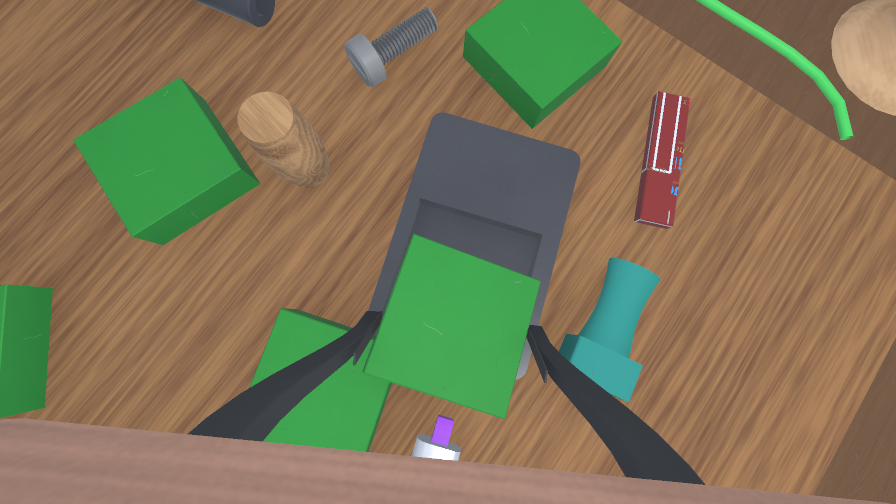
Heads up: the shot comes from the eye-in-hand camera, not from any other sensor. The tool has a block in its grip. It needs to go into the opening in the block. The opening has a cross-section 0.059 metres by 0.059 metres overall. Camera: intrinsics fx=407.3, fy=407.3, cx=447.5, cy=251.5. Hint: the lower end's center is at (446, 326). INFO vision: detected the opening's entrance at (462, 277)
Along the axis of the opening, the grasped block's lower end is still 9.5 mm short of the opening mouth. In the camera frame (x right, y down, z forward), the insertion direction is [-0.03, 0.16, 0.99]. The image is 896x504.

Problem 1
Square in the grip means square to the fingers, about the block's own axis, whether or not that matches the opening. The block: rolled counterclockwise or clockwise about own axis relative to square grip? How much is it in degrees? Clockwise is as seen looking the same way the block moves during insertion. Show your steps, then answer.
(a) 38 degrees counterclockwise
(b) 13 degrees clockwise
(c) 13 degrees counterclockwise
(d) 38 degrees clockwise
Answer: Across its lower end, its midline runs from (426, 390) to (465, 267)
Square in the fingers, that would run from (441, 393) to (452, 264)
So it's rolled about 13° clockwise
So: b
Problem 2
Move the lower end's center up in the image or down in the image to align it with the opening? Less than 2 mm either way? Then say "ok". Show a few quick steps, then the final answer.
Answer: Lower end at (446, 326), opening at (462, 277)
Gap along the axis ≈ 9.5 mm
Pushed straight in, it lands at (446, 326)
Its miss has a component of 48.7 px down in the image
Scale that way ≈ 2.28 px/mm
Offset = 48.7 / 2.28 = 21.4 mm
So: Up
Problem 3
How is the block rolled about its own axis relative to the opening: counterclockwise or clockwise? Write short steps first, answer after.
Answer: Across its lower end, its midline runs from (426, 390) to (465, 267)
Matched to the opening, that would run from (428, 391) to (463, 267)
So it's rolled about 2° clockwise
So: Clockwise
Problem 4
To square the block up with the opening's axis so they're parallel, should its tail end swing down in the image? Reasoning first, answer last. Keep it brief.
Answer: Lower end at (446, 326)
20 mm back along its center line: (457, 323)
If it were straight, that would be at (448, 327)
The difference has a component of 3.8 px up in the image
At about 2.77 px/mm, that's 3.8 / 2.77 = 1.4 mm
Its tail end leans asin(1.4 / 20) = 4° that way, so its lower end points down in the image
So: Yes
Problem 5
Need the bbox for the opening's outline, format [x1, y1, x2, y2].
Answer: [378, 197, 542, 362]
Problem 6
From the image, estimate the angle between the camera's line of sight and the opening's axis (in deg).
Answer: 7
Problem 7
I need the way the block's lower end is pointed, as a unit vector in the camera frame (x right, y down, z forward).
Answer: [-0.20, 0.22, 0.95]
